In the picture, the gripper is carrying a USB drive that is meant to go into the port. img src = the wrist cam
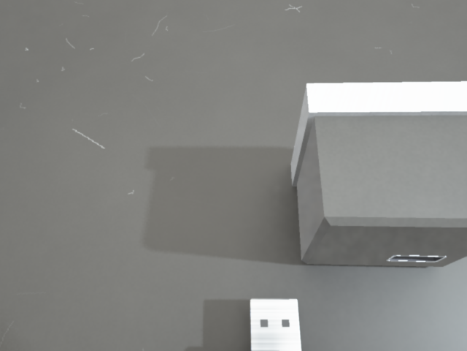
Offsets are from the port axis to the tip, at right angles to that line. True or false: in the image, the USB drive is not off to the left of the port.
False
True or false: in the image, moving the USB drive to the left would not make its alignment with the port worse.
False
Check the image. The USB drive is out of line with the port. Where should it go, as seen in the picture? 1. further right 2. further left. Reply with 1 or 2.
1
